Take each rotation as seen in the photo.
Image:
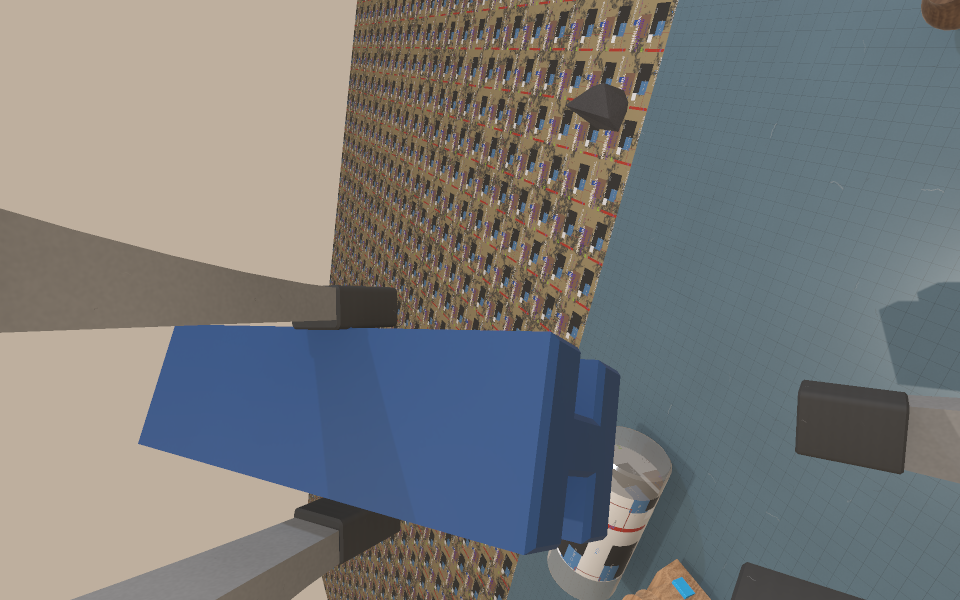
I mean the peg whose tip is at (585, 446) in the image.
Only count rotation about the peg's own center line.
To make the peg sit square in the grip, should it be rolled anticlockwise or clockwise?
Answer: anticlockwise
